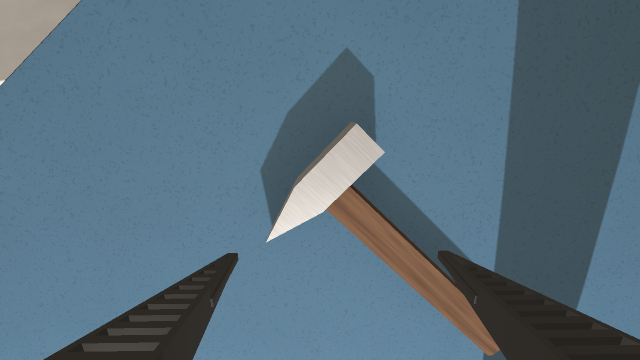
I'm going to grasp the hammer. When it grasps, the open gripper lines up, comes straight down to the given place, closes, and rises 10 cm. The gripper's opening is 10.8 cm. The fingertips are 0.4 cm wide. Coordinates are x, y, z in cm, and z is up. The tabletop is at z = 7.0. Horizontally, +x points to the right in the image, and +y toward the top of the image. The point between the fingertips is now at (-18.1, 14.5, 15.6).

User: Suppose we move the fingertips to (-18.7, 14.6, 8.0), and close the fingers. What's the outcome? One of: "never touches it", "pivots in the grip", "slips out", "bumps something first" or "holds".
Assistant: slips out

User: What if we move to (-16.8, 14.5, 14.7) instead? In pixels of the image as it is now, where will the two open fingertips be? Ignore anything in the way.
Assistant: (265, 247) and (452, 245)

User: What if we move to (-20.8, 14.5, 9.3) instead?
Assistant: (227, 211) and (366, 210)

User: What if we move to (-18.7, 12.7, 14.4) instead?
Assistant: (236, 271) and (414, 270)

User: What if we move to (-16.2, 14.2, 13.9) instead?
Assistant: (278, 245) and (454, 243)

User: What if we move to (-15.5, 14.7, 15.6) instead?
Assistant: (286, 253) and (486, 251)

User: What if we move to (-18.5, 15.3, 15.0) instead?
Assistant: (232, 239) and (426, 237)

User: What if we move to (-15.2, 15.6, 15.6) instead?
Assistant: (291, 239) and (494, 236)

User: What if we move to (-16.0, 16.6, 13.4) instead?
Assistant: (280, 206) and (459, 204)
